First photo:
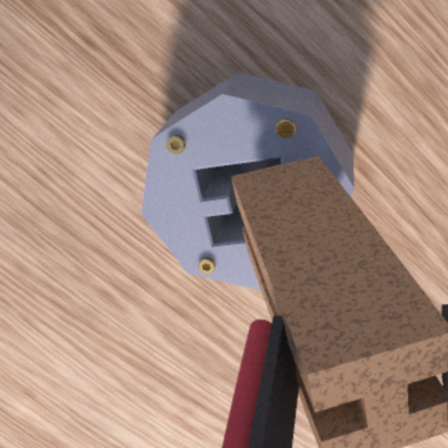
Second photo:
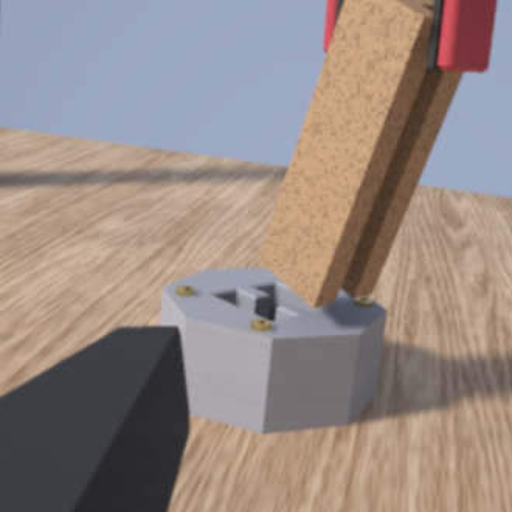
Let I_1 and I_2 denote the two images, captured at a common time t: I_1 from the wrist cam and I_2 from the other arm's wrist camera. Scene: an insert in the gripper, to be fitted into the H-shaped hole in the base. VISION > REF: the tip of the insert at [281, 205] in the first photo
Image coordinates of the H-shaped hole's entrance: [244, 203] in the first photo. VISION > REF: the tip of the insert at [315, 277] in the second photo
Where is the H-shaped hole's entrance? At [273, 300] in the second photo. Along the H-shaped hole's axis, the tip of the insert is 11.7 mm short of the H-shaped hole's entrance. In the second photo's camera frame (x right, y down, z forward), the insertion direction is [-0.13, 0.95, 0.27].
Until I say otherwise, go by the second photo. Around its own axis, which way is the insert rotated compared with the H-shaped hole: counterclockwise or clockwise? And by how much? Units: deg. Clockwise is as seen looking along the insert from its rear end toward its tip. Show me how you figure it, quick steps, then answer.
Across its tip, its midline runs from [288, 254] to [343, 301]
Matched to the H-shaped hole, that would run from [288, 254] to [343, 301]
So it's rolled about 0°
Final answer: 0°
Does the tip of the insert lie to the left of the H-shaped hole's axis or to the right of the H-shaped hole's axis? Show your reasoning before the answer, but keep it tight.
Tip at [315, 277], H-shaped hole at [273, 300]
Gap along the axis ≈ 11.7 mm
Pushed straight in, it lands at [311, 311]
Its miss has a component of 39.0 px right
Scale that way ≈ 3.06 px/mm
Offset = 39.0 / 3.06 = 12.7 mm
Final answer: right
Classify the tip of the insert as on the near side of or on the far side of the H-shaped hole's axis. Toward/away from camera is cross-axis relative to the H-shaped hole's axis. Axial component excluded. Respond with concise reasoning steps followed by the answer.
The second photo: tip at [315, 277], H-shaped hole at [273, 300]
The first photo: tip at [281, 205], H-shaped hole at [244, 203]
Let g be the gap along the axis, d the offset away from the second photo's camera, and s the offset to the right in the second photo
s ≈ 12.7 mm
In the second photo it looks 8.6 mm out along the axis: 0.95 g + 0.31 d - 0.01 s = 8.6
In the first photo it looks 11.2 mm across the axis (right is positive): -0.95 d + 0.31 s = 11.2
Solving: g = 11.7 mm, d = -7.6 mm
Final answer: near side
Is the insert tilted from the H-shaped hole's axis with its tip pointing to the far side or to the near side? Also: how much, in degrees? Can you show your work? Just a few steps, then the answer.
If it were straight, the insert would be seen about 74° from end-on
It's seen about 61° from end-on
Its rear end leans 74 - 61 = 13° to the near side, so its tip points to the far side
Final answer: far side, 13°
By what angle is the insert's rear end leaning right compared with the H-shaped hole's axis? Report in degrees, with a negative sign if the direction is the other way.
12
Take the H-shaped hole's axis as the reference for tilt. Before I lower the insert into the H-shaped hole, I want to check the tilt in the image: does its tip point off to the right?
No
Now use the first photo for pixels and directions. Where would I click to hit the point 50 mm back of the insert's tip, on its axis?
[325, 288]
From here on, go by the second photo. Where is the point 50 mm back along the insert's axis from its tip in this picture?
[367, 138]
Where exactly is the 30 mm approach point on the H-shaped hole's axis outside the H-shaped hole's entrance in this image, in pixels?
[282, 211]
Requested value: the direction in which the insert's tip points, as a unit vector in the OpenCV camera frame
[-0.34, 0.82, 0.46]
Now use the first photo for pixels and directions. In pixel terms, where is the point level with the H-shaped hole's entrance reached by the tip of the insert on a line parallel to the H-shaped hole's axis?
[285, 190]
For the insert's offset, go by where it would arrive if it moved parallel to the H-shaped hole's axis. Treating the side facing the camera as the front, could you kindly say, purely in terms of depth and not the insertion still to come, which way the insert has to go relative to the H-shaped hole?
Toward the back
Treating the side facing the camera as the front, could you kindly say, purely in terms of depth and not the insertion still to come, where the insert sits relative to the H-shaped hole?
In front of it
